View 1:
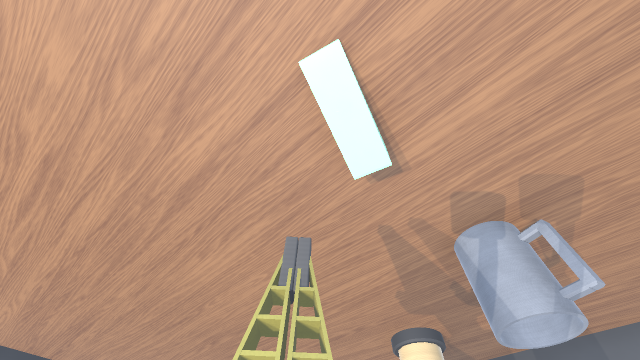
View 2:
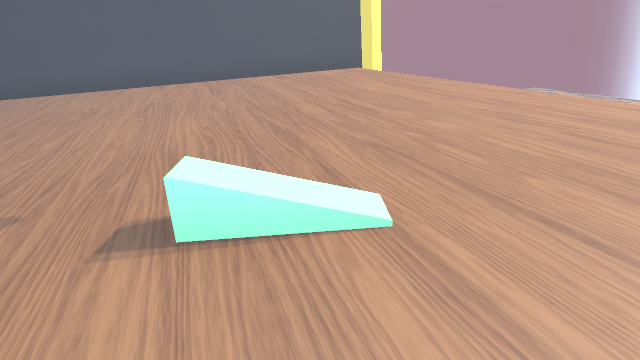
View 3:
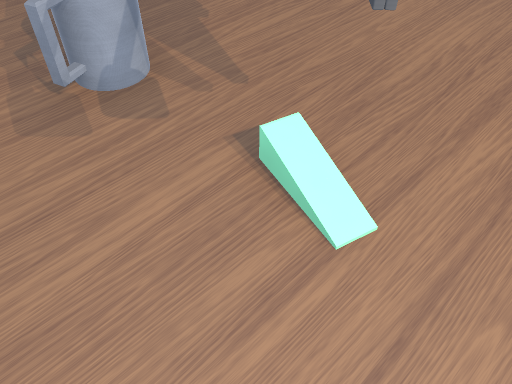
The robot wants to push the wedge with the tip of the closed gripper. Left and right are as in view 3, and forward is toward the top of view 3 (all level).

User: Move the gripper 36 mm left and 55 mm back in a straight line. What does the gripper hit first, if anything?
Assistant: Nothing
